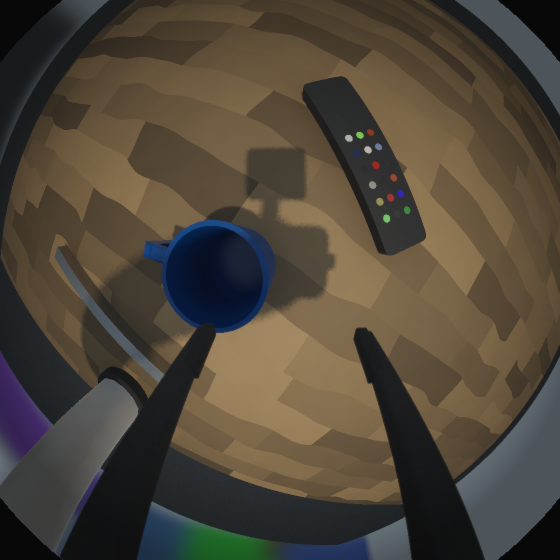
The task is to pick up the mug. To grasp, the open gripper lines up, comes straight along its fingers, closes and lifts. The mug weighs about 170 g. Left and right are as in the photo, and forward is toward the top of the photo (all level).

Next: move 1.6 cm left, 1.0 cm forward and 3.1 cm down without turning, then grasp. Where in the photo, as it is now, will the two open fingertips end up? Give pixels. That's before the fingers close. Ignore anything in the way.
(205, 293) and (314, 297)

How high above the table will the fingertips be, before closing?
8.1 cm

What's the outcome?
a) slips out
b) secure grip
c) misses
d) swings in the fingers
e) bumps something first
c
